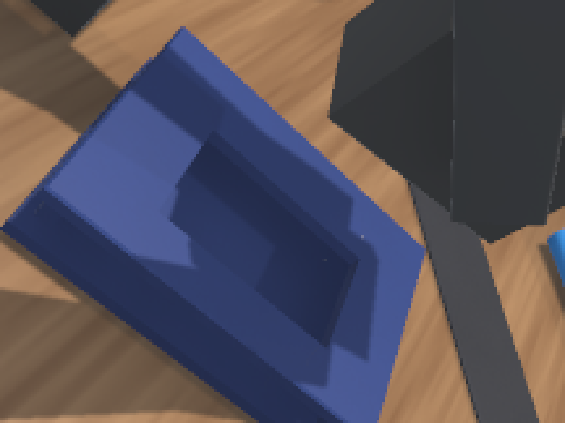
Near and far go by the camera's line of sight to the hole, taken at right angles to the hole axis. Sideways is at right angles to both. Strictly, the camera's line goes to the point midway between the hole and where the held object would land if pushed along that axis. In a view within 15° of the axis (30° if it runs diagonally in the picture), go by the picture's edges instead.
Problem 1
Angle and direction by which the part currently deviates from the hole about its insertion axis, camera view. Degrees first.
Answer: 12° counterclockwise
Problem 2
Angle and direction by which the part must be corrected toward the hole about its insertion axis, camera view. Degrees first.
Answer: 12° clockwise
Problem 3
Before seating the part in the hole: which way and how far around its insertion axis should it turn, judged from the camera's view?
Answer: clockwise 12°
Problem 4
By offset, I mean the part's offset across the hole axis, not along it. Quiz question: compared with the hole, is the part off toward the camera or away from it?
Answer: Away from it
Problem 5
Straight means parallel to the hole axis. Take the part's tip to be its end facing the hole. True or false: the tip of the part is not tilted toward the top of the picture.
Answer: False
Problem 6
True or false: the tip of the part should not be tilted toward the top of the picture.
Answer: True
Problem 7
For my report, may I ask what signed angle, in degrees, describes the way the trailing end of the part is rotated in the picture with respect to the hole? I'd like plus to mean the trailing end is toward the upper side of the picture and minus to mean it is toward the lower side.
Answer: -2°
